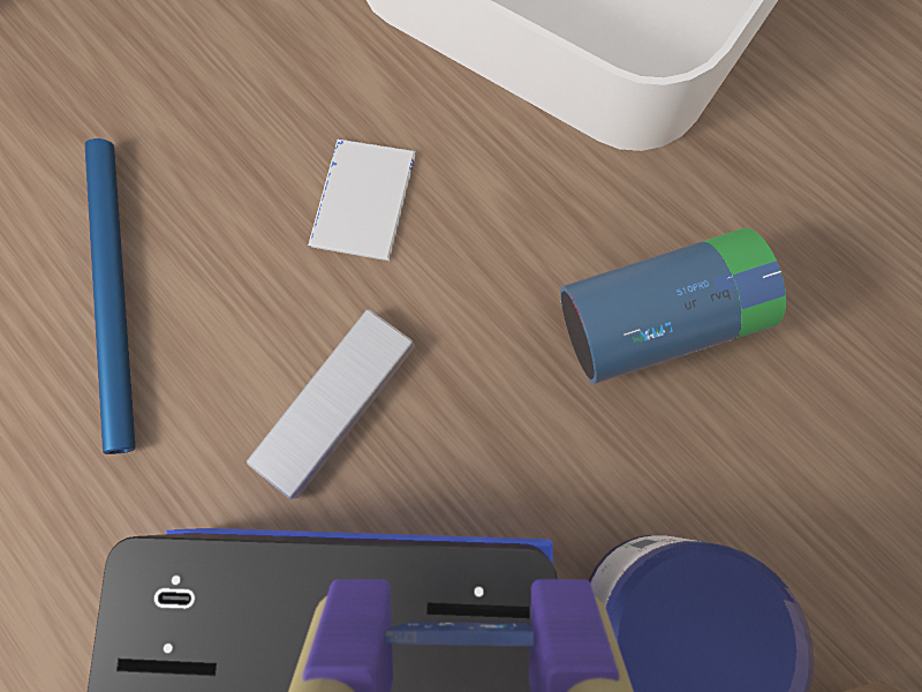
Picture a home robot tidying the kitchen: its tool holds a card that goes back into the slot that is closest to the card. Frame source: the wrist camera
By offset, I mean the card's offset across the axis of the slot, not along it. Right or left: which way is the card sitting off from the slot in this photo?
left

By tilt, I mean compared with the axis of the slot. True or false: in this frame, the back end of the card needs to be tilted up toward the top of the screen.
False

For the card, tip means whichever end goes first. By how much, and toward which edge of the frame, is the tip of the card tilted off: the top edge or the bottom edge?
6.2° toward the bottom edge

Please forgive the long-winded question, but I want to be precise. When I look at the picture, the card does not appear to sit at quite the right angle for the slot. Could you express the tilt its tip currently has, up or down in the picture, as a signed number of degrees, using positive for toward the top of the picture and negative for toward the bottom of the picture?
-6.2°

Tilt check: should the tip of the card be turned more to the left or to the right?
right
